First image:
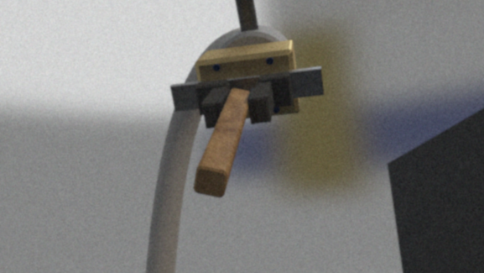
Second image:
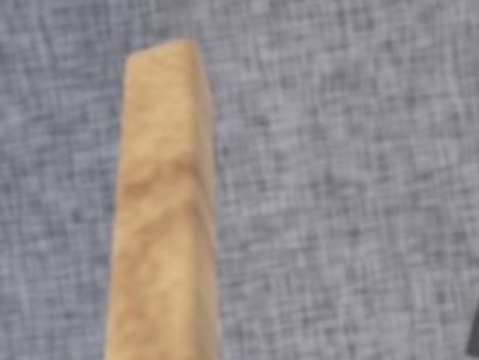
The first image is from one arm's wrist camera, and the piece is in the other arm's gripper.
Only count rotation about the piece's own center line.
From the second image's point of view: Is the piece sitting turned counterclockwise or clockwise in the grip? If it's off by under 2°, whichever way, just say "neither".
counterclockwise

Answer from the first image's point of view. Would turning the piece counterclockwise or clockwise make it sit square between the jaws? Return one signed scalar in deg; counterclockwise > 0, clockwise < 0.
19

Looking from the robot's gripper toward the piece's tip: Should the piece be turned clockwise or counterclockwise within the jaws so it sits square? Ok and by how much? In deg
clockwise, 19°

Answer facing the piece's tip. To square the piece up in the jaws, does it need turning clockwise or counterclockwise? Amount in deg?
counterclockwise, 19°
